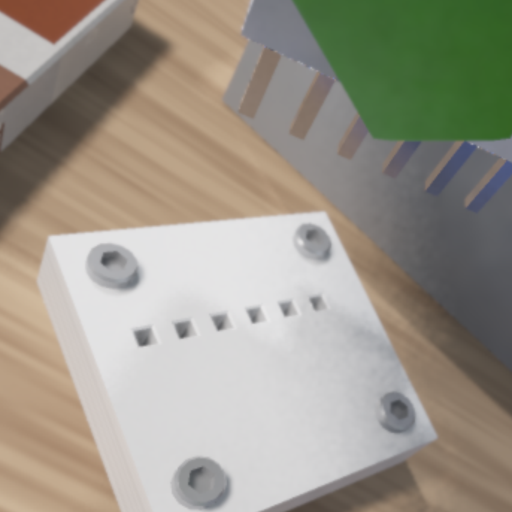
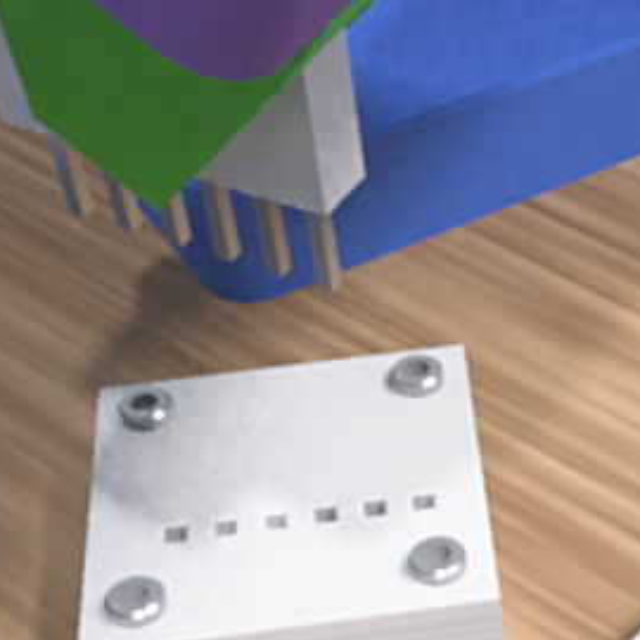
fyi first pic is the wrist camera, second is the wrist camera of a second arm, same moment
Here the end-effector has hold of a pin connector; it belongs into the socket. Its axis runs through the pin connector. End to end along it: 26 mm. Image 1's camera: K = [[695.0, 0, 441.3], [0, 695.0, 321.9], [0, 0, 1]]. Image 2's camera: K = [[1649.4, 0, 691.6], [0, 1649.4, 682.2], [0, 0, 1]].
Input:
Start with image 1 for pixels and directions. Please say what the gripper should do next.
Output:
Swing the pin connector's top 2 degrees to the right, pivoting on its bottom. Twist it 33 degrees anticlockwise, as seen from its top. Move the pin connector 1.3 mm to the left and 1.5 mm toward the viewer. Then slide it straight in.
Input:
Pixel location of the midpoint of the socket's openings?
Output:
x=240, y=317
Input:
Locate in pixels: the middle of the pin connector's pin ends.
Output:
x=367, y=161
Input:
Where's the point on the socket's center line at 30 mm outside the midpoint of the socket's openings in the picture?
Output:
x=338, y=179
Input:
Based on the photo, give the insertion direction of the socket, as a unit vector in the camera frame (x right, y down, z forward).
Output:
[-0.54, 0.48, 0.69]
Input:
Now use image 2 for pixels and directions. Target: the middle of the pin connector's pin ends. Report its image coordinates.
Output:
x=203, y=247
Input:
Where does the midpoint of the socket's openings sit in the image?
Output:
x=299, y=516
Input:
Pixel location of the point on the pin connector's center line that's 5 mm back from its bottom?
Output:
x=192, y=198
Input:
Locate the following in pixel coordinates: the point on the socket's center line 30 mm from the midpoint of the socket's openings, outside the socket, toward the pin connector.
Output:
x=234, y=273
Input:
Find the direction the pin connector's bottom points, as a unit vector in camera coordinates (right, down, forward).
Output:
[-0.03, 0.64, 0.77]
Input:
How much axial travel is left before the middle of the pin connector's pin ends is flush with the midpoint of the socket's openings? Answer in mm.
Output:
33.0 mm
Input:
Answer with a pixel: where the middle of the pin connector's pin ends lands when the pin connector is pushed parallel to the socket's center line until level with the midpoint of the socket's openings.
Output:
x=279, y=518
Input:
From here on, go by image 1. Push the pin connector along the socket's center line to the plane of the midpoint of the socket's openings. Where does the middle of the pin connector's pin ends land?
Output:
x=254, y=315
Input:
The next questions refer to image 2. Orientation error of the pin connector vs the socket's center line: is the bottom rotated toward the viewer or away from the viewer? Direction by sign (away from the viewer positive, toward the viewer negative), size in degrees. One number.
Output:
1
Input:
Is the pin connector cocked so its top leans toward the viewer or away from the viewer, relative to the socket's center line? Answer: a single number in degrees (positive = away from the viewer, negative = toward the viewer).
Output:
-1
